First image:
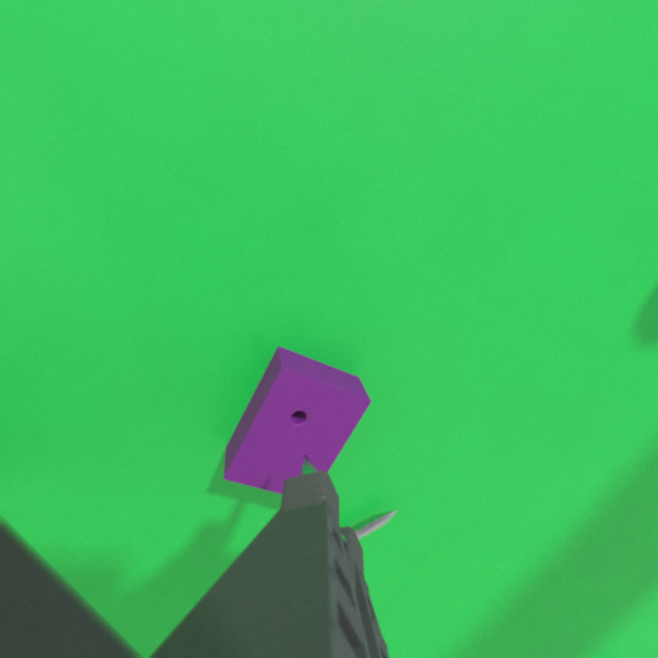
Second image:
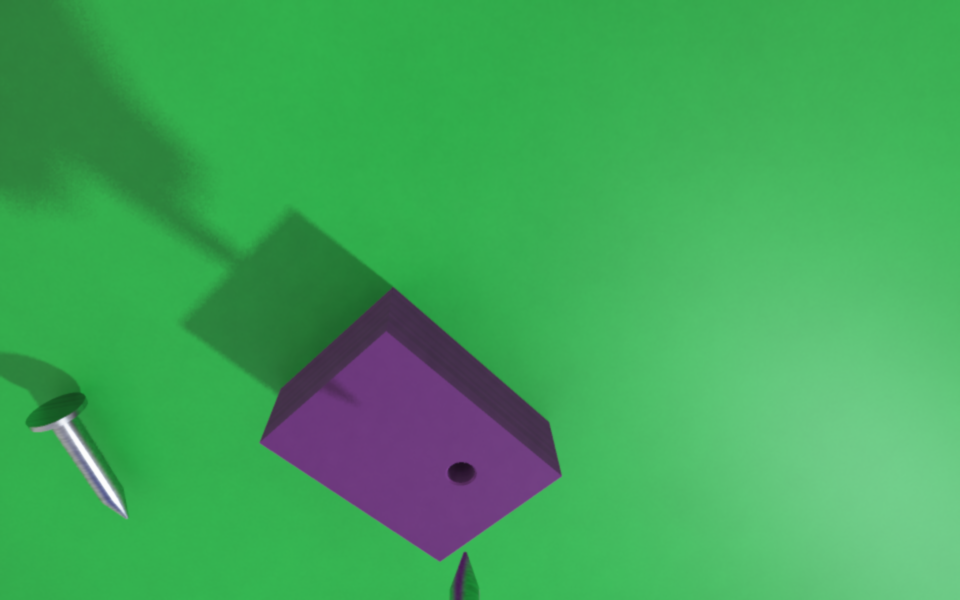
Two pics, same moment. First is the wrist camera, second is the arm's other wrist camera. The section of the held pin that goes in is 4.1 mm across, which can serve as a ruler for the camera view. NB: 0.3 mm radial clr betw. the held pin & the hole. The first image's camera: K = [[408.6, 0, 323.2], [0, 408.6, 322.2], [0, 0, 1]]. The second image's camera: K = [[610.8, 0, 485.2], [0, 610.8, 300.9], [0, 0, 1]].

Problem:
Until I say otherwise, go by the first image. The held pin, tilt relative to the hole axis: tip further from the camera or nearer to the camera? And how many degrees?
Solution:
Nearer, 3 degrees
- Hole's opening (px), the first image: (298, 418)
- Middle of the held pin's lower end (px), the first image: (305, 455)
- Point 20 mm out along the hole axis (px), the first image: (308, 466)
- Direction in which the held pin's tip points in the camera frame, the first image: [-0.18, -0.42, 0.89]
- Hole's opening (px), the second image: (461, 473)
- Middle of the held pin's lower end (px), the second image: (465, 553)
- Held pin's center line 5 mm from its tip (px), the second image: (464, 583)
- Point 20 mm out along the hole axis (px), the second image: (464, 577)
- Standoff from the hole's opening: 16.1 mm
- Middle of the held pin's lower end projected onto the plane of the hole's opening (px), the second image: (462, 473)
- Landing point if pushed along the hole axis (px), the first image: (298, 417)
